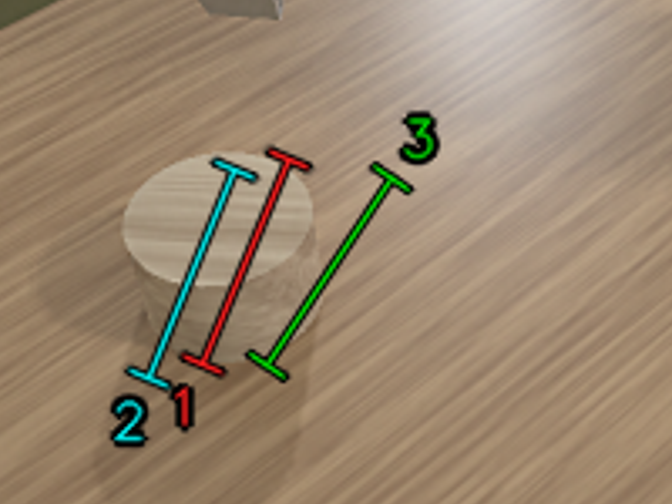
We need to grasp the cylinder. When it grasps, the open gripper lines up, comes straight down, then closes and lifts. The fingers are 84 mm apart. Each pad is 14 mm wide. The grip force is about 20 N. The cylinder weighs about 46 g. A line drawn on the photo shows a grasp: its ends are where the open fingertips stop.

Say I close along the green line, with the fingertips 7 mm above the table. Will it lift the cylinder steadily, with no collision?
No.
